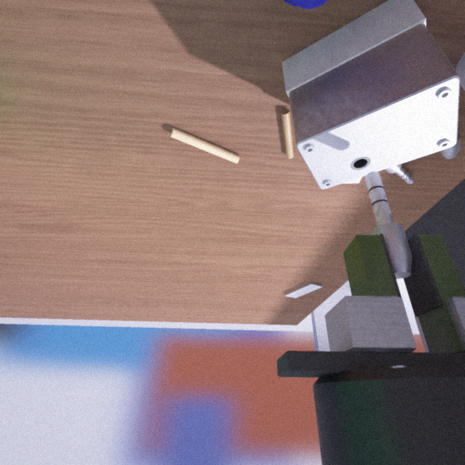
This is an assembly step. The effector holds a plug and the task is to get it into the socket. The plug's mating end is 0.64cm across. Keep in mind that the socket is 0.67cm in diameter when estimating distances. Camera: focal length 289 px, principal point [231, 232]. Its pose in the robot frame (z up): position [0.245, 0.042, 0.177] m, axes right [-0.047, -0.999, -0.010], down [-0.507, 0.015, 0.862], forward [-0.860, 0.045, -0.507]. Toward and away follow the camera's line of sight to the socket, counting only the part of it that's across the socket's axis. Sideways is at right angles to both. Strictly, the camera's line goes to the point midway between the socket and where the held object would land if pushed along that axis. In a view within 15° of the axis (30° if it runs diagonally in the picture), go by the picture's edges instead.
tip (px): [371, 174]
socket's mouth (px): [360, 163]
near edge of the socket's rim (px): [359, 159]
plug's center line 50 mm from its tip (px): [398, 274]
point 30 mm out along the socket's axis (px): [374, 212]
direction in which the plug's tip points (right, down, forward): [0.02, -0.88, 0.47]
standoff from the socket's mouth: 11.8 mm
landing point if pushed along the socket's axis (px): [366, 156]
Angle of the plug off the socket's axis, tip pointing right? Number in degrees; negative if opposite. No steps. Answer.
1
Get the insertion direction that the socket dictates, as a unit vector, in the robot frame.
[0.00, 0.00, -1.00]
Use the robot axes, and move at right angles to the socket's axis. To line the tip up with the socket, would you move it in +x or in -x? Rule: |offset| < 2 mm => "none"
-x
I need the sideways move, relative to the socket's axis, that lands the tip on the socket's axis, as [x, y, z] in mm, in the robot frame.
[-4.8, 1.2, 0.0]
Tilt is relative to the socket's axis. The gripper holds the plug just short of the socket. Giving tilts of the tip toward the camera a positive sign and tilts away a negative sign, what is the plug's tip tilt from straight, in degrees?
+2°
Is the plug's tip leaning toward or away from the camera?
It's leaning toward the camera.
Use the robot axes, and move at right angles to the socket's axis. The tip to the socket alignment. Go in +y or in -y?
+y
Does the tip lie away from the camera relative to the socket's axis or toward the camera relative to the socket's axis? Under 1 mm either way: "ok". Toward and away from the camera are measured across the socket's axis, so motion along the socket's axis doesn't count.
toward
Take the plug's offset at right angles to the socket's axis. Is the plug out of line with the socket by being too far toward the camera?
Yes
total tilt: 2°
